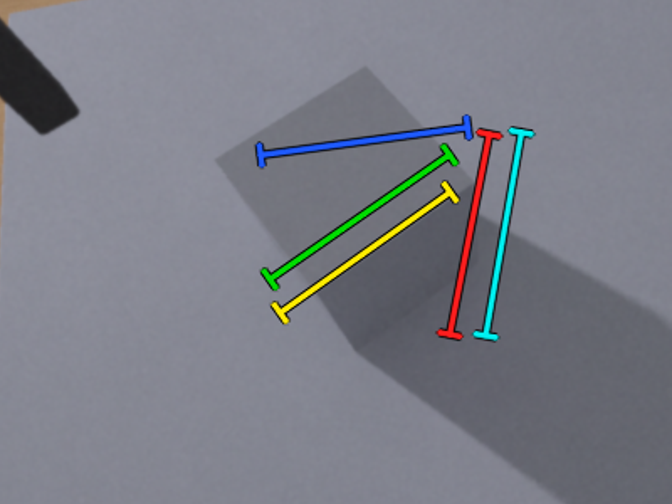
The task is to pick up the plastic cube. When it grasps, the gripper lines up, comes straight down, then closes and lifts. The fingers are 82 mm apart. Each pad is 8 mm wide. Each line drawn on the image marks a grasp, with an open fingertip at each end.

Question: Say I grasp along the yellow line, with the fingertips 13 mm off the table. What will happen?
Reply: It's held firmly, and lifts cleanly.
